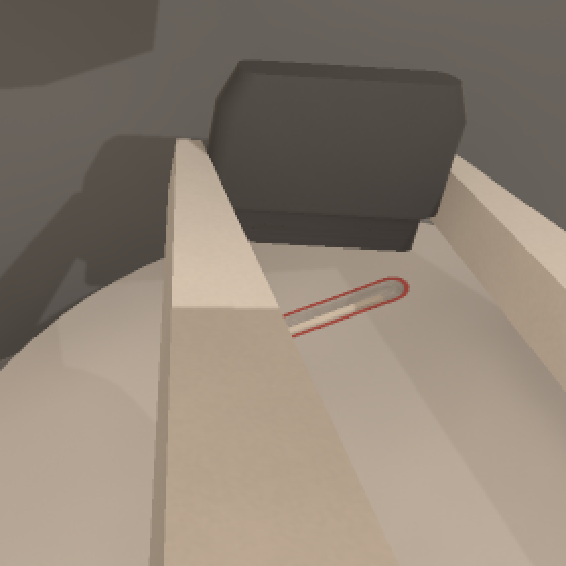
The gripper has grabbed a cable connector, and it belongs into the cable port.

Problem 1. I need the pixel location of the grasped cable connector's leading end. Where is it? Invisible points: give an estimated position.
(308, 239)
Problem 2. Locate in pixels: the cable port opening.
(302, 320)
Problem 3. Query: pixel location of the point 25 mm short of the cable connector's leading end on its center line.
(342, 99)
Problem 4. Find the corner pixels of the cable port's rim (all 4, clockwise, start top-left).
(205, 346), (395, 277), (407, 293), (210, 364)
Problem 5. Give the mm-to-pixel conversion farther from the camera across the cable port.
3.6
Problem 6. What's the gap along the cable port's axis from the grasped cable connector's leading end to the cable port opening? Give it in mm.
14.7 mm
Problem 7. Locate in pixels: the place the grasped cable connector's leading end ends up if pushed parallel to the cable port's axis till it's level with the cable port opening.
(334, 307)
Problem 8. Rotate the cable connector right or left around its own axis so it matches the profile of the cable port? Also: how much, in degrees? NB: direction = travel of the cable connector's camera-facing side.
left, 0.8 degrees
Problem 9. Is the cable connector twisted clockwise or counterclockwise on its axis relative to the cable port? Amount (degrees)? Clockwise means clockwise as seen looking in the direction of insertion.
counterclockwise, 0.8 degrees
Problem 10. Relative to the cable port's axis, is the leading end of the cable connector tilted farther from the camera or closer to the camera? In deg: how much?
0.0 degrees
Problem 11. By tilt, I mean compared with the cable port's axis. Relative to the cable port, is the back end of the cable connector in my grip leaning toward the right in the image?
Yes
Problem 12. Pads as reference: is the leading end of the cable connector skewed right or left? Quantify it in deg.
0.0 degrees
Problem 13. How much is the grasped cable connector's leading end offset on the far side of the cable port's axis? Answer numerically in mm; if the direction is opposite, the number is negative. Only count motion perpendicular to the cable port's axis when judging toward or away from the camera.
0.7
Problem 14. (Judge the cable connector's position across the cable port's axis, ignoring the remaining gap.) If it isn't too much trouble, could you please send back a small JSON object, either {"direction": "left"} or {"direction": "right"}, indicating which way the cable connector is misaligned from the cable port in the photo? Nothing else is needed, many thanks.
{"direction": "right"}
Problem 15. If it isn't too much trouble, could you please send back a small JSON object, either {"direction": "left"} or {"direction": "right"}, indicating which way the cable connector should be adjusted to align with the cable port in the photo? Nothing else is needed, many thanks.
{"direction": "left"}
